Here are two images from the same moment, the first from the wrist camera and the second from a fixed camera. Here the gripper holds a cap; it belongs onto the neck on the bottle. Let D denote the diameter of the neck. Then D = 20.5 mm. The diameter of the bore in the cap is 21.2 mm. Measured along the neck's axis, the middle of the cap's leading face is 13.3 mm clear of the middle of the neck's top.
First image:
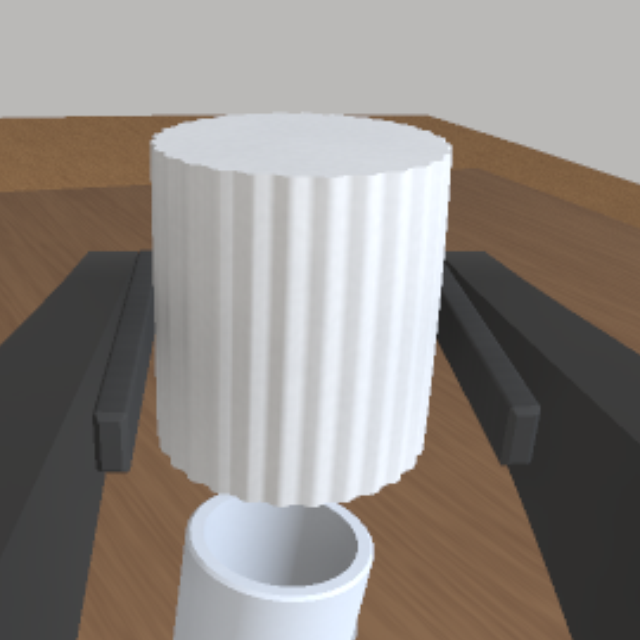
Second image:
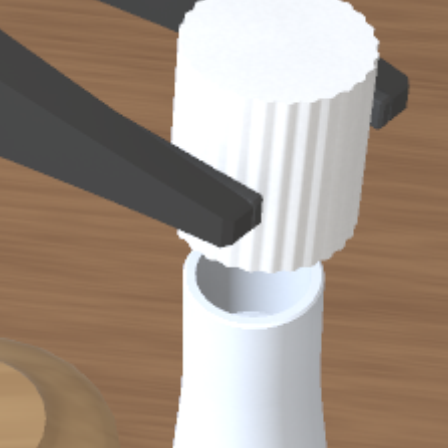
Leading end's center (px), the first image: (291, 429)
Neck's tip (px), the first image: (281, 536)
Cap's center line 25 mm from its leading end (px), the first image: (300, 190)
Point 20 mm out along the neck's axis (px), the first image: (309, 375)
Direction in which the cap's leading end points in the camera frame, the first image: [0.01, 0.96, 0.26]
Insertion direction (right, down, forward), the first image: [-0.09, 0.96, 0.26]
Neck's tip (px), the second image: (253, 273)
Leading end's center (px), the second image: (262, 208)
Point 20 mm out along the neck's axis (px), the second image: (255, 175)
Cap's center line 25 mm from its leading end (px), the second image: (276, 68)
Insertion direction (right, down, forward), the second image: [-0.03, 0.73, 0.68]
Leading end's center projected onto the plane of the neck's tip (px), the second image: (261, 272)
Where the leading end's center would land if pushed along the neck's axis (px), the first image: (273, 531)

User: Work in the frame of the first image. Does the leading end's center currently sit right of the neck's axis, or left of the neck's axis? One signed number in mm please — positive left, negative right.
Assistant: 1

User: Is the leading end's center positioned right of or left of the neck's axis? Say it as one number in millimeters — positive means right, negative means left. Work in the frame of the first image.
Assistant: -1

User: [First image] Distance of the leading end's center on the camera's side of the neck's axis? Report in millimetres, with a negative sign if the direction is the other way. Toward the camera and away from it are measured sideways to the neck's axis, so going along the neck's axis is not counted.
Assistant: -1

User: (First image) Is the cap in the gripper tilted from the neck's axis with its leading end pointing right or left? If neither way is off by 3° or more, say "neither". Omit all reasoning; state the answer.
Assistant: Right

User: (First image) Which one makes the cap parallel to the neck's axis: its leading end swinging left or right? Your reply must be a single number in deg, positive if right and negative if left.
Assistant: -6

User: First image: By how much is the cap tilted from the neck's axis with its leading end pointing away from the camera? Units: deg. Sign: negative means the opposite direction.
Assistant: 1

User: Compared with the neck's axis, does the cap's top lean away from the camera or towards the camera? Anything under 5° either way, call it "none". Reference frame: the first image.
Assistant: none
